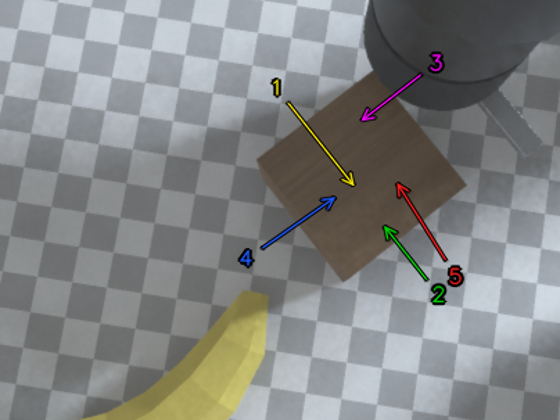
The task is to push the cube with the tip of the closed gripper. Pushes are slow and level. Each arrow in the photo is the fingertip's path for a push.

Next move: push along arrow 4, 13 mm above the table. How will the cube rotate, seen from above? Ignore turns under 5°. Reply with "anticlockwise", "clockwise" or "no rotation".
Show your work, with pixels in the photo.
The push goes from (262, 247) to (333, 198).
In the photo, it goes mostly right.
The center of mass is at (357, 181). Projected to the push's height, it's at (355, 186).
The push's line passes through the center of mass.
Pushing right, through the center of mass, slides it with almost no turn.
Answer: no rotation
